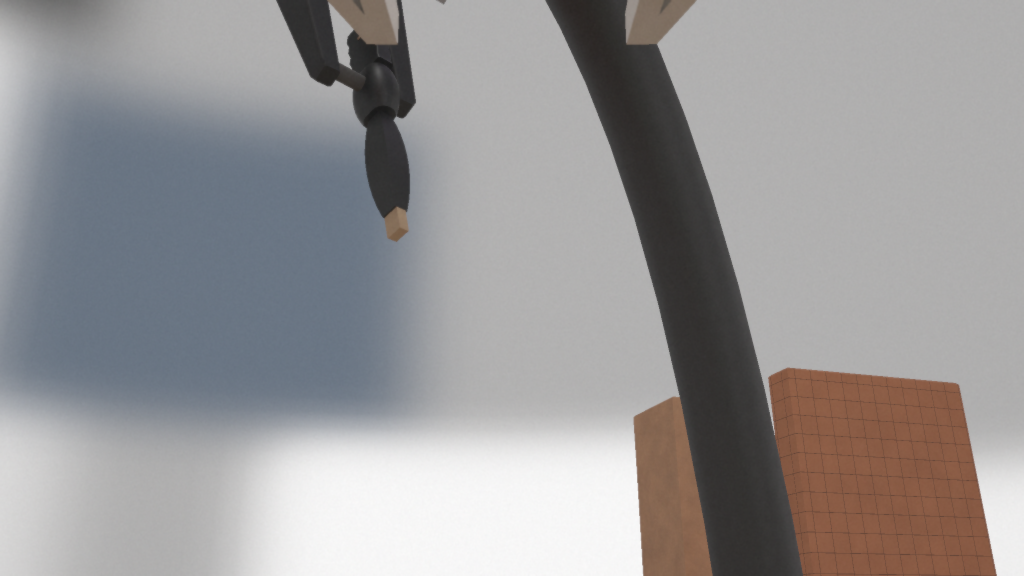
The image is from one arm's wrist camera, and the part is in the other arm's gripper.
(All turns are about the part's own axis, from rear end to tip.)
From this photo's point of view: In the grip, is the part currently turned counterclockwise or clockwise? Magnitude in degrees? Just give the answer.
clockwise, 4 deg

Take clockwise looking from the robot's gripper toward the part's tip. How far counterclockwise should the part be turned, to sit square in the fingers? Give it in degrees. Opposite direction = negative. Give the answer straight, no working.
-4

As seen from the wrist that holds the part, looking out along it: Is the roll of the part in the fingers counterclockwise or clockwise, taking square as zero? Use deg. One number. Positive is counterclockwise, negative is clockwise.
4
